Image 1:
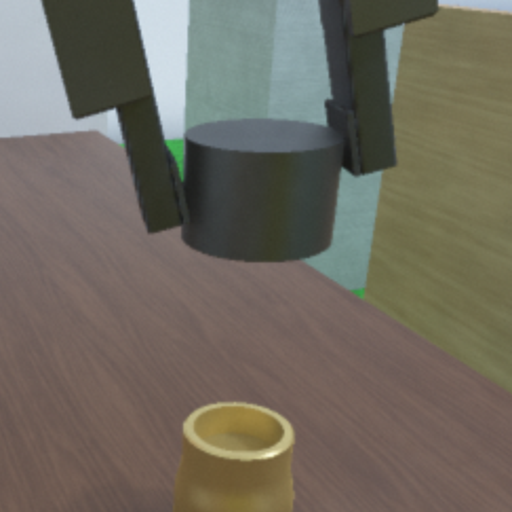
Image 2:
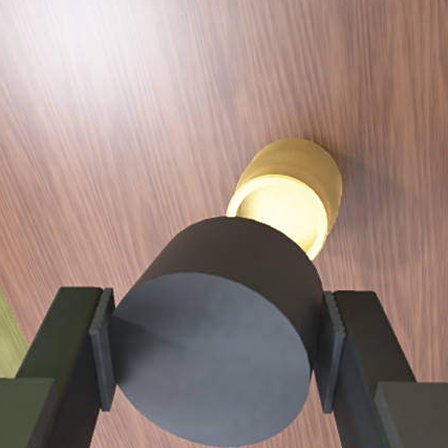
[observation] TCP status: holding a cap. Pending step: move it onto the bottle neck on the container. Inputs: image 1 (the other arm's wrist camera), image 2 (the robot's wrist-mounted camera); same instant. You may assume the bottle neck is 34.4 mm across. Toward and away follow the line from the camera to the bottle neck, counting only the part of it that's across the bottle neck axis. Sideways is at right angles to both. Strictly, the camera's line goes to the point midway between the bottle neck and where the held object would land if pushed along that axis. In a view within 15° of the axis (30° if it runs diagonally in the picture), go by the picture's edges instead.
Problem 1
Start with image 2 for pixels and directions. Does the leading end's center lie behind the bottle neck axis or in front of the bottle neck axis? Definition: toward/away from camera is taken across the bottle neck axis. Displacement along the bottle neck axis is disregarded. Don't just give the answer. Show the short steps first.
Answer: Image 2: leading end at (236, 300), bottle neck at (275, 227)
Image 1: leading end at (255, 237), bottle neck at (238, 428)
Let g be the gap along the axis, d the offset away from image 2's camera, and s the offset to the right in image 2
s ≈ -1.2 mm
In image 2 it looks 18.3 mm out along the axis: 0.4 g + 0.92 d + 0.01 s = 18.3
In image 1 it looks 51.5 mm out along the axis: 0.86 g + 0.5 d + 0.05 s = 51.5
Solving: g = 64.7 mm, d = -8.2 mm
Answer: In front
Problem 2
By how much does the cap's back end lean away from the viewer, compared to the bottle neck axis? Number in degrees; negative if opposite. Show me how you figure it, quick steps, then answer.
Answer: If it were straight, the cap would be seen about 32° from end-on
It's seen about 32° from end-on
Its back end leans 32 - 32 = 0°
Answer: 0
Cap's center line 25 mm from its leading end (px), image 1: (262, 143)
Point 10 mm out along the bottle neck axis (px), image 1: (240, 400)
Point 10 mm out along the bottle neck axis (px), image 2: (269, 239)
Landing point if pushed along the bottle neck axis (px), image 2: (281, 205)
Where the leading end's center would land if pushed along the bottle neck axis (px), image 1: (238, 441)
